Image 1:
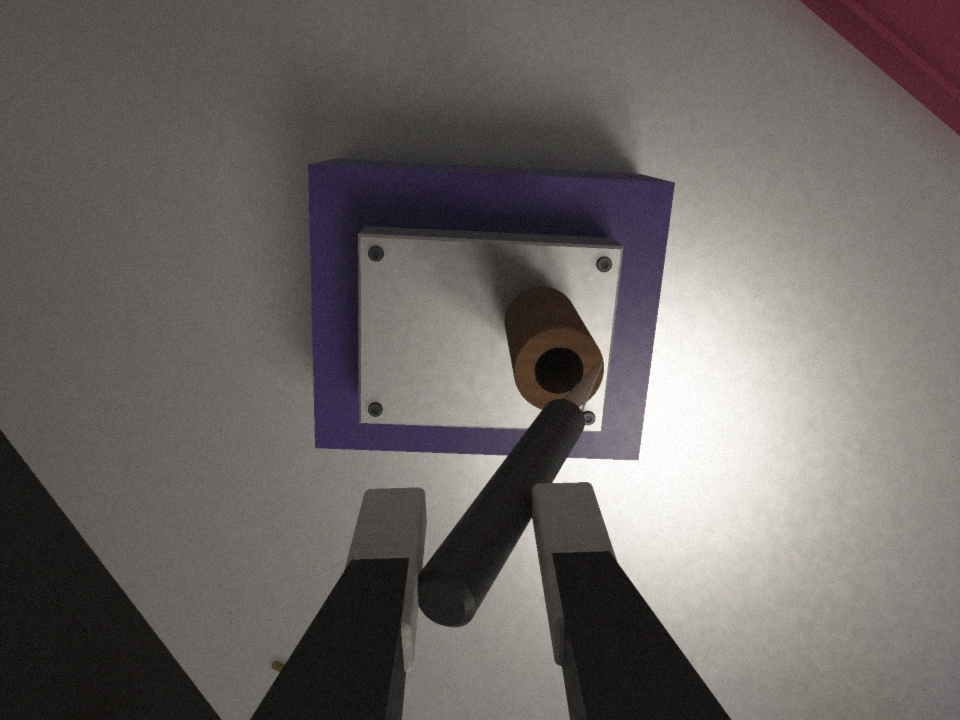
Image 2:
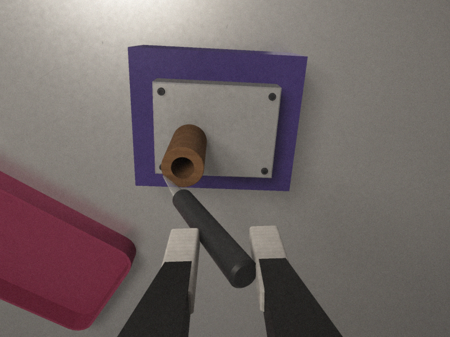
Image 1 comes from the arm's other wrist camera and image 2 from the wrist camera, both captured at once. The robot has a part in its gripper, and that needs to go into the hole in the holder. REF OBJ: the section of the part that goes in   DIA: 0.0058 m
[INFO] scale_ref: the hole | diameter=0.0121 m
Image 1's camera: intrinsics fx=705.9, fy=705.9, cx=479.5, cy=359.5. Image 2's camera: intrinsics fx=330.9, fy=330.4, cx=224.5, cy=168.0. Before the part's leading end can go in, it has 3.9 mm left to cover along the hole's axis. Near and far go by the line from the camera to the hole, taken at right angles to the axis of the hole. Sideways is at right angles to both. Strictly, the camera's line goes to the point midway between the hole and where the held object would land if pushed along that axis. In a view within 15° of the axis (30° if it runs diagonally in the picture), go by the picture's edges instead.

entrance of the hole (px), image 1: (559, 370)
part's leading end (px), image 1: (599, 364)
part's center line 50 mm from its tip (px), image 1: (535, 461)
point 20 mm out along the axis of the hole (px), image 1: (570, 400)
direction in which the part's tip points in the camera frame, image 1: [0.38, -0.34, 0.86]
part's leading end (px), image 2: (164, 176)
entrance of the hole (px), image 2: (182, 168)
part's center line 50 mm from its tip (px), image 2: (196, 216)
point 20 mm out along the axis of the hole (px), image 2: (178, 184)
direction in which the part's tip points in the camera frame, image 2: [-0.41, -0.29, 0.87]
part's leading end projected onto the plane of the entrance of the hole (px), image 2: (165, 173)
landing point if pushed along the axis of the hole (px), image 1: (597, 359)
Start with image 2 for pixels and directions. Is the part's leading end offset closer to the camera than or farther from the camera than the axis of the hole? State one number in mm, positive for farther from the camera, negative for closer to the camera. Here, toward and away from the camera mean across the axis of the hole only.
5.8
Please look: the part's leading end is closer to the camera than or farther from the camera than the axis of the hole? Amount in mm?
farther, 5.8 mm
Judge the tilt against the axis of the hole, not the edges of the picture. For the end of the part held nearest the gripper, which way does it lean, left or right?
right
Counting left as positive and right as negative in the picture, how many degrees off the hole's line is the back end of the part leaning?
-20.4°
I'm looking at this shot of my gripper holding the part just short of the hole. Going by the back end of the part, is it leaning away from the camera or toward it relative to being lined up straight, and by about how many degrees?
Toward the camera, 11.5°
